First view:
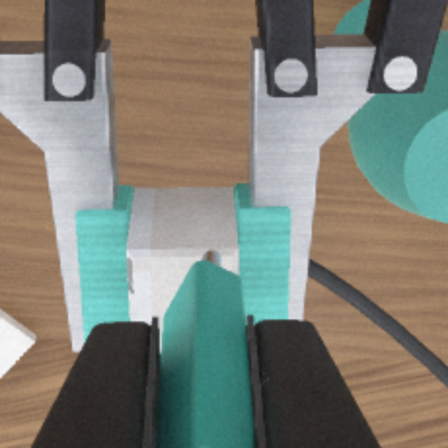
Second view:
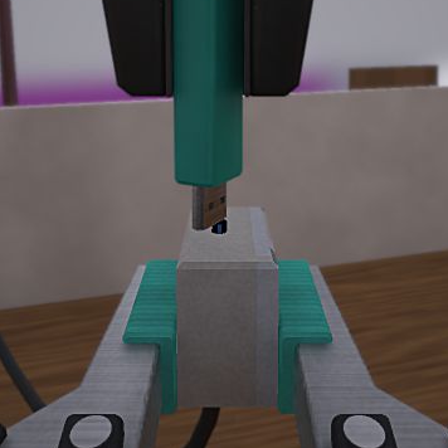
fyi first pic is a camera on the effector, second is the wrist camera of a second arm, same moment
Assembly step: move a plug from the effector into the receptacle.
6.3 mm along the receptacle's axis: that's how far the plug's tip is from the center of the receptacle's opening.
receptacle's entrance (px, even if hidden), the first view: (194, 356)
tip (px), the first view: (201, 275)
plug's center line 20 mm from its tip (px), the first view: (202, 352)
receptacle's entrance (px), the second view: (219, 226)
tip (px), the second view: (209, 222)
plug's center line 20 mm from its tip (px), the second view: (209, 93)
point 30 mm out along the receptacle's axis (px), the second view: (219, 67)
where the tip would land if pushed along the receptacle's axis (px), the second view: (209, 262)
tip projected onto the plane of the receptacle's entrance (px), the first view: (201, 254)
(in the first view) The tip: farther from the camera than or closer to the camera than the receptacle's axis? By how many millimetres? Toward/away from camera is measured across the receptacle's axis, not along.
17.0 mm closer
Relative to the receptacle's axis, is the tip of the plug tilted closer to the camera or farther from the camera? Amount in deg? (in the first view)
0°
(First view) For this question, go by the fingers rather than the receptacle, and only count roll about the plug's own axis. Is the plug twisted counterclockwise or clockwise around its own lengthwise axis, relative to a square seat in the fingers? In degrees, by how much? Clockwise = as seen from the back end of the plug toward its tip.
28° clockwise
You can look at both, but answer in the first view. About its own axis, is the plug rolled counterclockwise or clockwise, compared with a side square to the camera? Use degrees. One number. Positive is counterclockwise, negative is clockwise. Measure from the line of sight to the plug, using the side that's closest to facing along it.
-28
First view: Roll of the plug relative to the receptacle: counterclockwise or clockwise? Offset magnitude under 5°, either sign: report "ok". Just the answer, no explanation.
clockwise
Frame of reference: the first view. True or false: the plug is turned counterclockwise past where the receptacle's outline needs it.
False
